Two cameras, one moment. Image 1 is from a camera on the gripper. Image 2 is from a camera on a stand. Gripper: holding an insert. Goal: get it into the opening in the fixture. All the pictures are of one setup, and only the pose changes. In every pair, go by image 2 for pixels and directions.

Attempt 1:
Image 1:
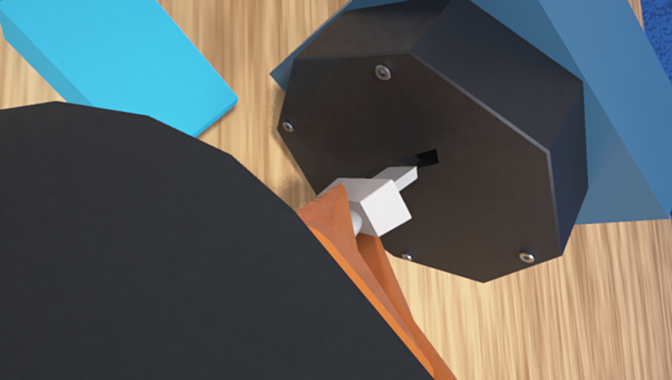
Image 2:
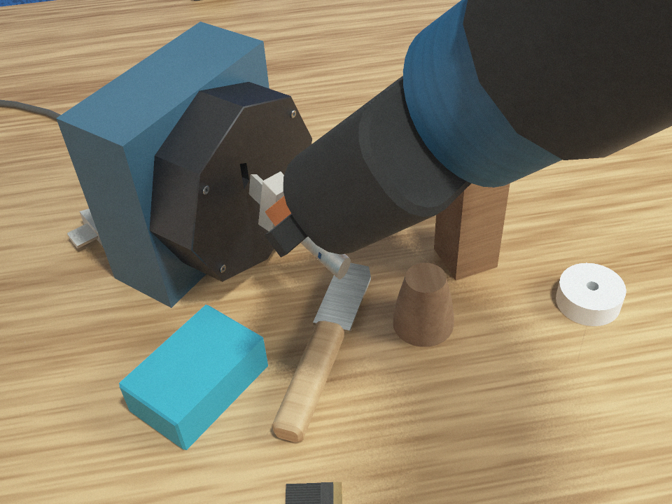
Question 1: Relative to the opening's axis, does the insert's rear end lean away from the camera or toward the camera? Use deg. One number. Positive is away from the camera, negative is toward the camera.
-0.4

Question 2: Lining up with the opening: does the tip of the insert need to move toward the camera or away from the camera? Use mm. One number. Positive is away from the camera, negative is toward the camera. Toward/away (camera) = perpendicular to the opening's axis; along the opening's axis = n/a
-2

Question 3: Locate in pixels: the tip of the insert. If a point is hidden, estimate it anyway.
(252, 182)

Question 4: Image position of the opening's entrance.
(244, 174)

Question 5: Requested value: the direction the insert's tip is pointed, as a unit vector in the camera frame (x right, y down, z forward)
[-0.67, -0.63, 0.38]

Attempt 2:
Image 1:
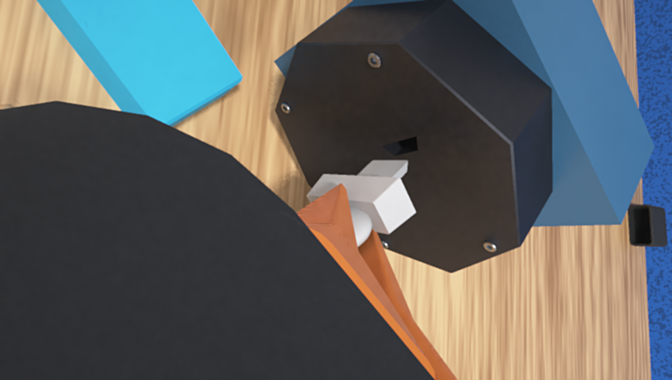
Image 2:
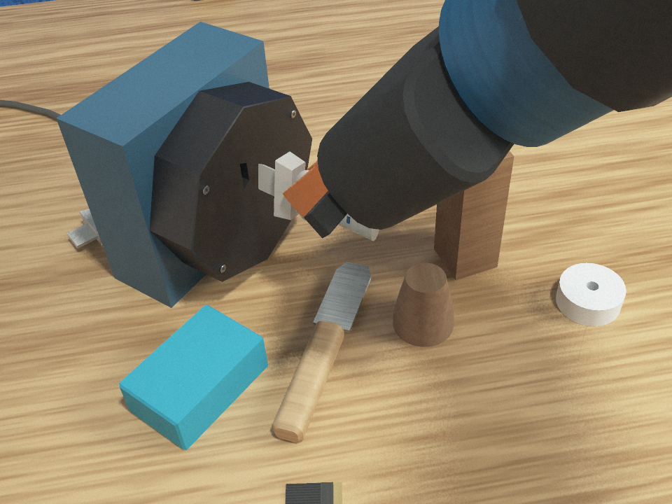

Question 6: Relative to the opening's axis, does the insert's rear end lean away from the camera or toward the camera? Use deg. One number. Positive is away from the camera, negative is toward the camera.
-0.4

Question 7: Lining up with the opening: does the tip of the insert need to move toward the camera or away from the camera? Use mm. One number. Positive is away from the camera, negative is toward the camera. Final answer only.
3

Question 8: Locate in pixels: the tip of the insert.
(260, 174)

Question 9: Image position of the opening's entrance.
(244, 174)

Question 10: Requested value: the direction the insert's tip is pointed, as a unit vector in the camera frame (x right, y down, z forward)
[-0.82, -0.39, 0.42]
